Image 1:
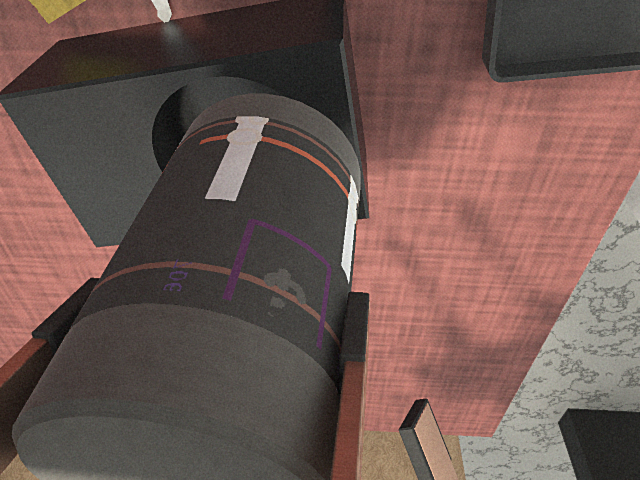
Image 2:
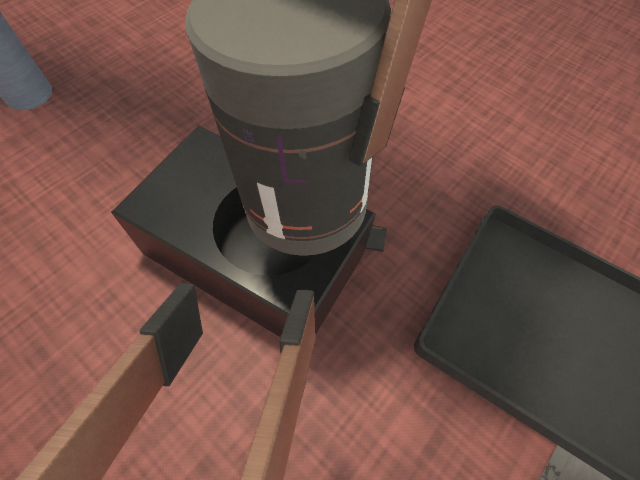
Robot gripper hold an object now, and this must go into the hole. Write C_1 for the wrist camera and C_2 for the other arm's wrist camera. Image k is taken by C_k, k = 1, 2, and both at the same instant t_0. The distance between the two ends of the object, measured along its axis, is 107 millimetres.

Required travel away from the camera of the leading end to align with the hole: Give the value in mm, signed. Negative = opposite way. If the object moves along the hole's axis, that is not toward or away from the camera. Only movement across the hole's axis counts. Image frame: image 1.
15.4
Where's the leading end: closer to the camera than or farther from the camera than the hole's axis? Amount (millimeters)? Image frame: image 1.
Closer, 15.4 mm
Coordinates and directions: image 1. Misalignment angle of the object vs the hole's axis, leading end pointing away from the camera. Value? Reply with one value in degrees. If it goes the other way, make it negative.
-2
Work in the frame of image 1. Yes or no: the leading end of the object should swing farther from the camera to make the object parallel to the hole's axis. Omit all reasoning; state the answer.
Yes
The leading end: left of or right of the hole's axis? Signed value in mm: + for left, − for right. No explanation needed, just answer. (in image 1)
-14.9
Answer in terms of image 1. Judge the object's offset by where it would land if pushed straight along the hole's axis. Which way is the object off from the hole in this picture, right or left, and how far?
Right, 14.9 mm
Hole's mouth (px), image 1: (235, 155)
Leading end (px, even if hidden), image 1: (271, 173)
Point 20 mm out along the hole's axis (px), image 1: (226, 184)
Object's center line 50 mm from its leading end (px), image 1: (238, 277)
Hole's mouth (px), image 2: (270, 222)
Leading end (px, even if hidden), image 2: (306, 204)
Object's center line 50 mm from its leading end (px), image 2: (299, 137)
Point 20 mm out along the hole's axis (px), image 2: (268, 204)
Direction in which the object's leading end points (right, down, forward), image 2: [0.03, 0.51, 0.86]
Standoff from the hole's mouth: 26.7 mm
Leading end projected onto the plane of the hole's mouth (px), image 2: (305, 229)
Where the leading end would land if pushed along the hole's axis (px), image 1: (279, 134)
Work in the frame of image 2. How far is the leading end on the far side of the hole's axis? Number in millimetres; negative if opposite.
-6.0
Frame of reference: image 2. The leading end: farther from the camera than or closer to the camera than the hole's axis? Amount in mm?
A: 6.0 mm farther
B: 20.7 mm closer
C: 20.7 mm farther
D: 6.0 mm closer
D
